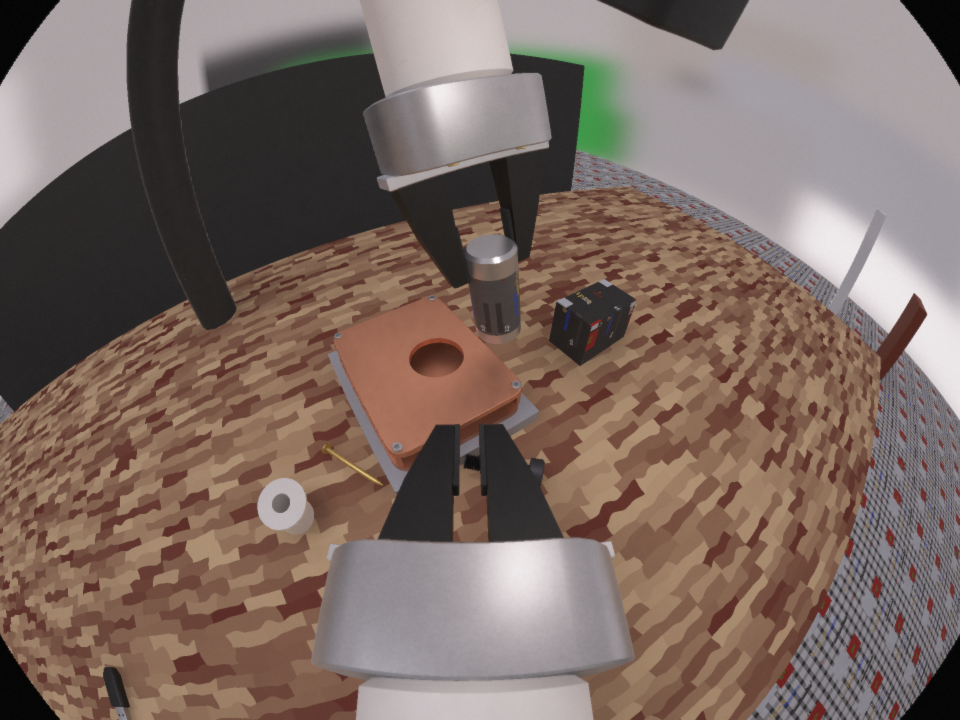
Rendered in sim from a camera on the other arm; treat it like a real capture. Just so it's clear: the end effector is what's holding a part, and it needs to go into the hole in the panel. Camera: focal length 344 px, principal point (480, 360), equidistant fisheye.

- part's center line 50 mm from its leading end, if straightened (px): (502, 261)
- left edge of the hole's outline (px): (409, 357)
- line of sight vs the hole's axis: 45 degrees
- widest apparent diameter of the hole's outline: 55 px
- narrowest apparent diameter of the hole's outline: 39 px

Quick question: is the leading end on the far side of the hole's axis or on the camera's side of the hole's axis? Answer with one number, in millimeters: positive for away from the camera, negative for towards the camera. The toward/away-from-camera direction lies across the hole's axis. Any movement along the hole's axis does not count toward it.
3.0

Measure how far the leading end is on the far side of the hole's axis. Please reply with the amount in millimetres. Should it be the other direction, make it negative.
3.0
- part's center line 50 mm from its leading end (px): (491, 265)
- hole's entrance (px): (436, 356)

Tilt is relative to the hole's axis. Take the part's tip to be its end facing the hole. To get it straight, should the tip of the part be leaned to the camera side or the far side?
Lean it 4° to the camera side.

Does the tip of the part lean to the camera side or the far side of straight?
It leans to the far side, by 4°.
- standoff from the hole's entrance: 19.8 mm
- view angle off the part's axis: 45 degrees
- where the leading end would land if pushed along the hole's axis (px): (497, 351)

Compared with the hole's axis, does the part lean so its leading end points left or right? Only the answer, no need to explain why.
right

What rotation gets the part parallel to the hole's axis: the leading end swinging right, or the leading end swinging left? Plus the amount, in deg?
left, 7 degrees
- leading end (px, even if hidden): (498, 329)
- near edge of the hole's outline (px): (435, 377)

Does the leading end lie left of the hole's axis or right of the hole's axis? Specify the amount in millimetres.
right, 41.5 mm

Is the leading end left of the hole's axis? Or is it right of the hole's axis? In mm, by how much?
right, 41.5 mm
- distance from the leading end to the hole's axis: 41.6 mm
